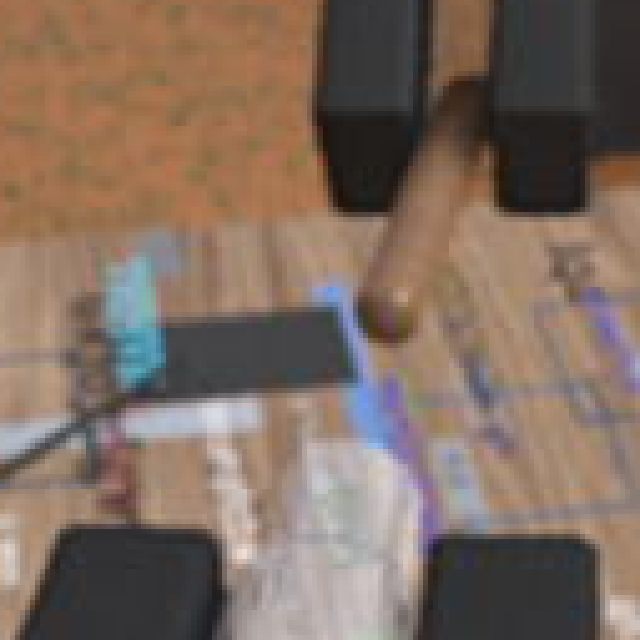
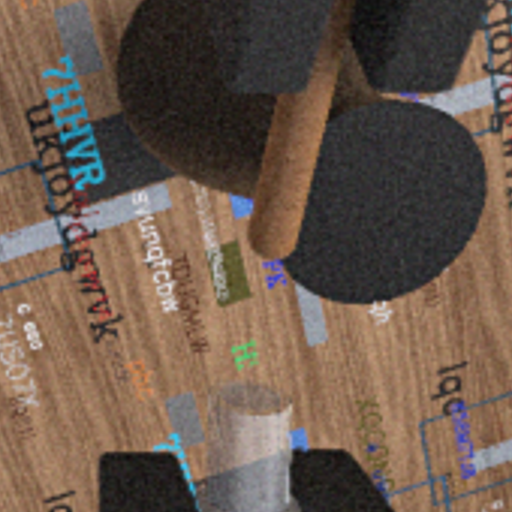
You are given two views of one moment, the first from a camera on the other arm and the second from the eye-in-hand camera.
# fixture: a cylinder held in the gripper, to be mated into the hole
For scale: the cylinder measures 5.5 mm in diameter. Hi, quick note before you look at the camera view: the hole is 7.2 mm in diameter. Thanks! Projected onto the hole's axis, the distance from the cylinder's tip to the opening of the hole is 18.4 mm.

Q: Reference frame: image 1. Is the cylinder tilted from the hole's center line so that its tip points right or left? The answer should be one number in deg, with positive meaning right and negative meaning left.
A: -6

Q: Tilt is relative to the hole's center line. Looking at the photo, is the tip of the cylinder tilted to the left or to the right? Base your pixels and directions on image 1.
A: To the left.

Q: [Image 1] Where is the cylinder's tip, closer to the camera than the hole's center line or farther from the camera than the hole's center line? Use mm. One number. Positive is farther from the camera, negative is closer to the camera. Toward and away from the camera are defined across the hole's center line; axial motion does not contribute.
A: -3.5

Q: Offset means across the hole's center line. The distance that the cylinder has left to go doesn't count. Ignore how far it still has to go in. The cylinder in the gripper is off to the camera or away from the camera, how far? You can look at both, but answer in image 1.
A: To the camera, 3.5 mm.

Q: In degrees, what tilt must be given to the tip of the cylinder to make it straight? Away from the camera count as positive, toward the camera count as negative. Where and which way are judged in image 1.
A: -11°

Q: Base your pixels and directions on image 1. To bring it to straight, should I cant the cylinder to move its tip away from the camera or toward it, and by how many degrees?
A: Tip toward the camera, 11°

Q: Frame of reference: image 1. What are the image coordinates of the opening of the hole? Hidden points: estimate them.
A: (348, 500)

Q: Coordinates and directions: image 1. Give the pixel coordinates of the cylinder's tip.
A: (379, 331)

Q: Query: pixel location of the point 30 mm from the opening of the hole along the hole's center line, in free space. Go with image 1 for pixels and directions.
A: (388, 303)

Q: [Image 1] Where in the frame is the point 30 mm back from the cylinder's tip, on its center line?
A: (458, 131)

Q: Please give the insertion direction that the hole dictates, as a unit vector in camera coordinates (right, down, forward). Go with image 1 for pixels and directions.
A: [-0.02, 0.50, -0.86]

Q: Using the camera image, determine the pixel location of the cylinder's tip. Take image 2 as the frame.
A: (266, 256)

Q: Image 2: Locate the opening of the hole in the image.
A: (249, 396)

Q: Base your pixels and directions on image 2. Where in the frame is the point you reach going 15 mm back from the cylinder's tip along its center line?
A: (295, 135)

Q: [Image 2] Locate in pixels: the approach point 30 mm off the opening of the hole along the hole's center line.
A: (255, 152)

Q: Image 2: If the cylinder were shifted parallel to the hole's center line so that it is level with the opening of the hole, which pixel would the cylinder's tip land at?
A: (261, 409)

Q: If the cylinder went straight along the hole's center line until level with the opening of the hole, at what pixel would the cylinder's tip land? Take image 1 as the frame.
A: (354, 458)

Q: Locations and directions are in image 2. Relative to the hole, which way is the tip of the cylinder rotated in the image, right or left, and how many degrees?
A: Left, 10 degrees

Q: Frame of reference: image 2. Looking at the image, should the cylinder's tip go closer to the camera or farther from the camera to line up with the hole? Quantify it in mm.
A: farther, 3.1 mm

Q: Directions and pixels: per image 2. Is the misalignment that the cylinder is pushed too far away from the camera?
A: No
